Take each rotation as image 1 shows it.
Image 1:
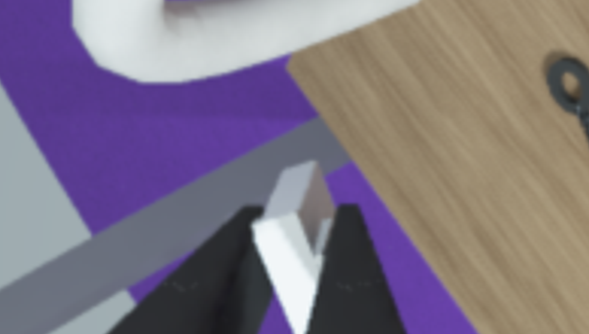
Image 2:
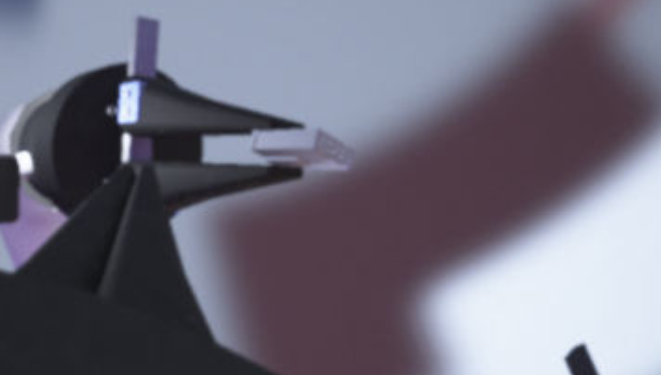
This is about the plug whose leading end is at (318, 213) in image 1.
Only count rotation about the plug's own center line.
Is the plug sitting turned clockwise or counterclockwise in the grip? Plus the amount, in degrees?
17° counterclockwise
